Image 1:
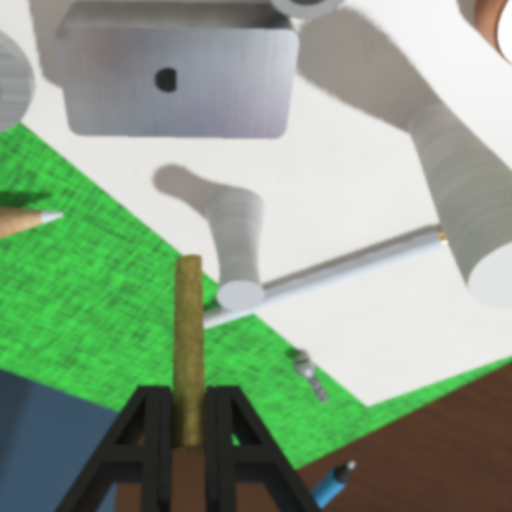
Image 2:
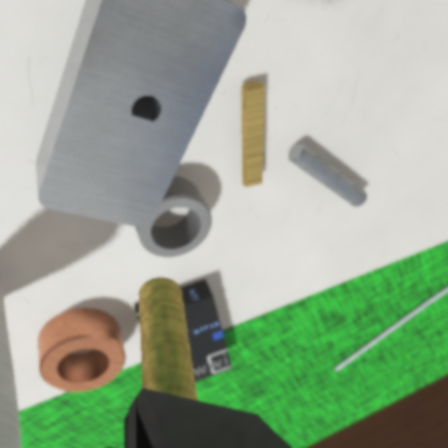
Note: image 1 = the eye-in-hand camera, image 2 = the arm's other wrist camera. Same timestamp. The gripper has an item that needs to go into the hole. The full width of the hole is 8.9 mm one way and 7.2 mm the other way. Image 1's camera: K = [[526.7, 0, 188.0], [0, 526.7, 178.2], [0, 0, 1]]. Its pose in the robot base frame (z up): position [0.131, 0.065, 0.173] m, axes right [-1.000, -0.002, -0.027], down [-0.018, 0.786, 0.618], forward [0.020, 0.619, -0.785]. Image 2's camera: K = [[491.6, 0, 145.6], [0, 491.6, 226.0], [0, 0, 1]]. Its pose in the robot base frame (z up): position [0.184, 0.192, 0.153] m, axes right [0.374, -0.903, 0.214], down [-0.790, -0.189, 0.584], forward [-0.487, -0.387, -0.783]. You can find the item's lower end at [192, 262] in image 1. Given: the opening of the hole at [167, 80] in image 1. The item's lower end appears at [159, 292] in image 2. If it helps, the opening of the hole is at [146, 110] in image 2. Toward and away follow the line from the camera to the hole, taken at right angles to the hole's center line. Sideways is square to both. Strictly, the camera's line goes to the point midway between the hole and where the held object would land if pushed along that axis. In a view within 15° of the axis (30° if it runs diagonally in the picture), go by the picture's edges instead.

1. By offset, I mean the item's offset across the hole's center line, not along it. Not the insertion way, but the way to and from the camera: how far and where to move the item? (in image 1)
9.1 mm closer to the camera
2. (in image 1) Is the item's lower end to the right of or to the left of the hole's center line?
Right
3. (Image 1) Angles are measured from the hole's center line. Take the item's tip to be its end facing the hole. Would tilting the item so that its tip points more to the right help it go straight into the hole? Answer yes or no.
yes
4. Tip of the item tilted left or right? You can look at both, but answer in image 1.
Left
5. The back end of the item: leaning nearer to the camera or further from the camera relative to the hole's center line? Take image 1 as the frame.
Further
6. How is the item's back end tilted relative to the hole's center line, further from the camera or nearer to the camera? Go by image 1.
Further
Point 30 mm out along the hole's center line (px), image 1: [161, 132]
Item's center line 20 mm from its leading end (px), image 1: [192, 347]
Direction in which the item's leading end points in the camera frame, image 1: [0.00, -0.75, 0.66]
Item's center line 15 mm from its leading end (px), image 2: [166, 357]
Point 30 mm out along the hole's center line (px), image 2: [173, 159]
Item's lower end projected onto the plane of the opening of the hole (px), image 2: [103, 129]
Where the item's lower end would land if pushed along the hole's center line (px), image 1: [196, 107]
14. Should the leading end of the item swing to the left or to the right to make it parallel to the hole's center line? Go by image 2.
Left
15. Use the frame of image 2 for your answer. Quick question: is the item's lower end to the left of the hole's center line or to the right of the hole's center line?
Left
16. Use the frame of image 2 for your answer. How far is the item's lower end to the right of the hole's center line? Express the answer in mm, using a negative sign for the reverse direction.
-13.5
